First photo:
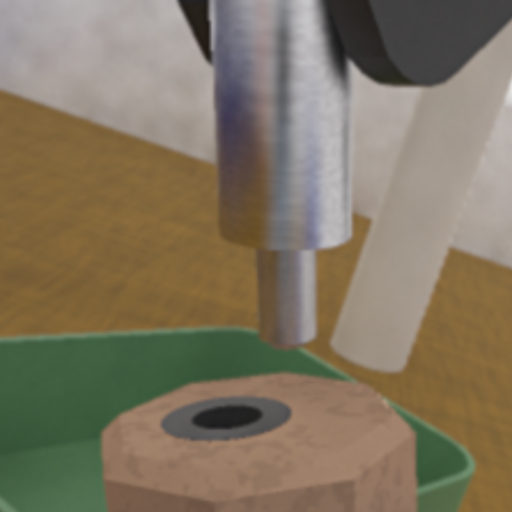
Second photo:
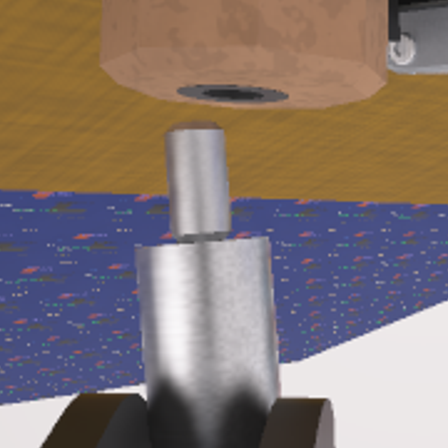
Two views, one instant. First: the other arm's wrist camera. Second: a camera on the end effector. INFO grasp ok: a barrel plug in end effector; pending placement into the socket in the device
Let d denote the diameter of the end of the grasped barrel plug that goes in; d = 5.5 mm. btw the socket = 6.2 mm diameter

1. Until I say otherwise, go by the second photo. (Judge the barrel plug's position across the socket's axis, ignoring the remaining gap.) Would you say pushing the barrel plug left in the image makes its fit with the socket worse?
Yes
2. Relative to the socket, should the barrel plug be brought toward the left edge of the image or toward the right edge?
It should be brought toward the right edge.
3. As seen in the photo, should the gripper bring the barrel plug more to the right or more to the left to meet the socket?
It should bring it more to the right.
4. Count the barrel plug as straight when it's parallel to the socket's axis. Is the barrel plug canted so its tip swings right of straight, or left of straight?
Left
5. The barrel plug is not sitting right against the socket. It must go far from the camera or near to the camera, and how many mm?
Far from the camera, by 9 mm.
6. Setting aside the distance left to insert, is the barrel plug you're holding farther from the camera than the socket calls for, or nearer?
Nearer
